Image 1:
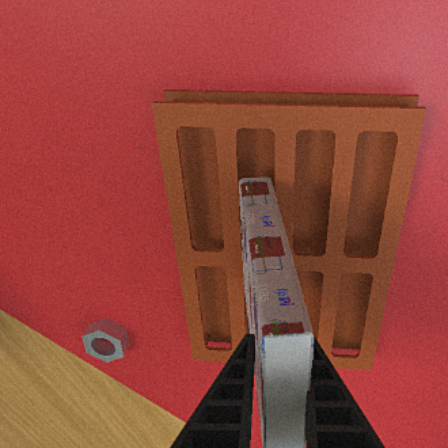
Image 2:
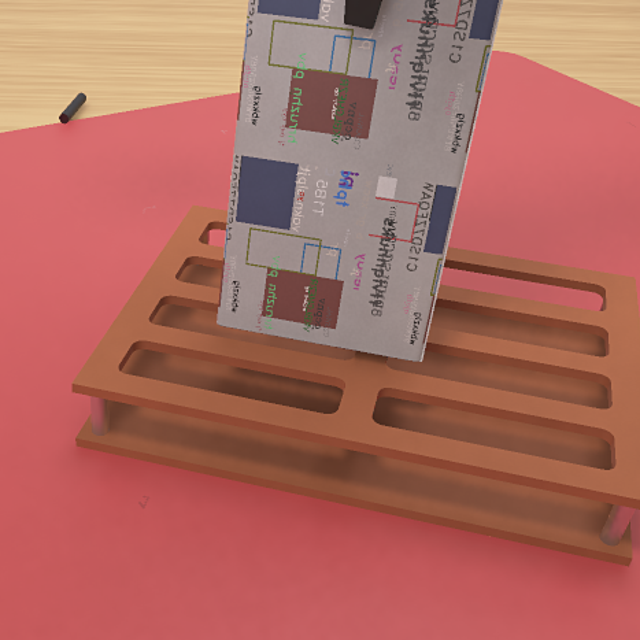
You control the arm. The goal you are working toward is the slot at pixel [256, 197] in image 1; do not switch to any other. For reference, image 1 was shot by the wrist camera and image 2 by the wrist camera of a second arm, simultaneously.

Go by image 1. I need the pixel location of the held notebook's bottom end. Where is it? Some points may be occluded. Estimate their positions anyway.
(256, 236)

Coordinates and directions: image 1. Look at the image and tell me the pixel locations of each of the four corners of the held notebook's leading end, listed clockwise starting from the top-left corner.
(238, 178), (271, 176), (271, 284), (243, 286)

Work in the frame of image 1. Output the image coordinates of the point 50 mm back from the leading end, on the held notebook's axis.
(266, 293)

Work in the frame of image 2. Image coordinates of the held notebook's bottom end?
(320, 334)

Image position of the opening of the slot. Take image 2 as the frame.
(254, 326)

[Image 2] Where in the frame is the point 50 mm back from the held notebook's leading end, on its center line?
(349, 156)

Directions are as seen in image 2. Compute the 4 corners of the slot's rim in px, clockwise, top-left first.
(163, 294), (362, 330), (352, 362), (145, 322)

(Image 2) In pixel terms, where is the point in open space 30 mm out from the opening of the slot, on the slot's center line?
(262, 232)

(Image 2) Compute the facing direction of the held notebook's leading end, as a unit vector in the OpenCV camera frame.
[-0.08, 0.85, 0.52]

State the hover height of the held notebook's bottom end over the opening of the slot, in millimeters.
2 mm

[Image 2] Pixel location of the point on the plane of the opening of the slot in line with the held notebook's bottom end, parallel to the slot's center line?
(319, 339)

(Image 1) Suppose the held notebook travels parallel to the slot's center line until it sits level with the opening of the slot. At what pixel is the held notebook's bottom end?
(256, 234)

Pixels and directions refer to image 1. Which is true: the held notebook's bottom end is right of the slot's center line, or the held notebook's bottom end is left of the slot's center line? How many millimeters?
right, 4 mm

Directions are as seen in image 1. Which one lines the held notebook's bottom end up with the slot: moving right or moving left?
left

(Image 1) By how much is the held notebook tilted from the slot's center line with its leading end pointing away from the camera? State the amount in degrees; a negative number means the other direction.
+3

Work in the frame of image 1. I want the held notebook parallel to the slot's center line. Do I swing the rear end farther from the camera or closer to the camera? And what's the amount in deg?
farther, 3°

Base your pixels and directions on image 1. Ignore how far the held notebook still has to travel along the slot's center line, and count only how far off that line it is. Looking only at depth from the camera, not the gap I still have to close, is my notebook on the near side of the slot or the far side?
It's on the far side.

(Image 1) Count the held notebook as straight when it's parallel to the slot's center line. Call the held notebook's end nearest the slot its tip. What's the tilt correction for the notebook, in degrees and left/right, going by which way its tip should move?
11° right

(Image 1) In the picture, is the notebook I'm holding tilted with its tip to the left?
Yes
